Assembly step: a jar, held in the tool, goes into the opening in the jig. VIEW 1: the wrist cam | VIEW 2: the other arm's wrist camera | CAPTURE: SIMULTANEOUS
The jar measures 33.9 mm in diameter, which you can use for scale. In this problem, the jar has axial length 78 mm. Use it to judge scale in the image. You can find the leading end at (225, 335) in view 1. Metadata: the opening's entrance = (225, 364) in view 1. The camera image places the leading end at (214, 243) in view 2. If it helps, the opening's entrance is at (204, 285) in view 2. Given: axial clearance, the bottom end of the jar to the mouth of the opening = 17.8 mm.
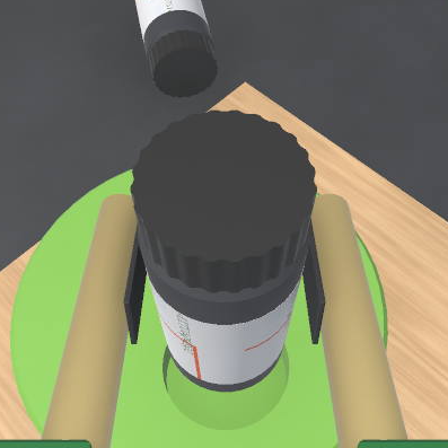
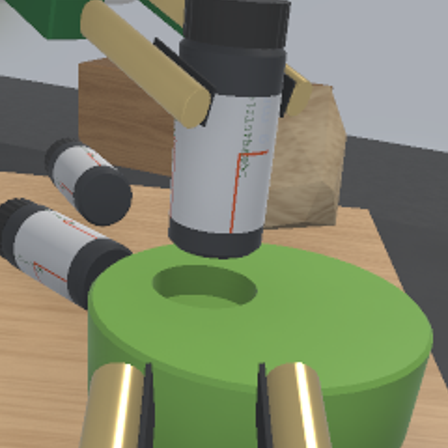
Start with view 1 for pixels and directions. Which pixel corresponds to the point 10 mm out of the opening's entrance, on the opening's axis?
(225, 354)

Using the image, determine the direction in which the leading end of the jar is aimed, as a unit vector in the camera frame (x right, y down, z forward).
[0.01, 0.51, 0.86]

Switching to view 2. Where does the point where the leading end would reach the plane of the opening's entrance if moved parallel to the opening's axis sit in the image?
(209, 288)

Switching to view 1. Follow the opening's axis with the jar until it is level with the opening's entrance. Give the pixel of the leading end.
(226, 354)

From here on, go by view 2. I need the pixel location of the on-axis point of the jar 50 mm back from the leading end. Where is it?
(228, 95)

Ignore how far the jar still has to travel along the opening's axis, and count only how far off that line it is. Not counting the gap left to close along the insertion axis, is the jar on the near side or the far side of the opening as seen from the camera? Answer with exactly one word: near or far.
near

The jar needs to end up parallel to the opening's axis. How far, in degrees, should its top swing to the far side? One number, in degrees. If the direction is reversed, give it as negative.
0

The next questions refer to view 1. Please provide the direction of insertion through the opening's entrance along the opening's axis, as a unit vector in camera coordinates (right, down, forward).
[0.01, 0.50, 0.86]

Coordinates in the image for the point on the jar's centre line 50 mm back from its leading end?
(224, 255)
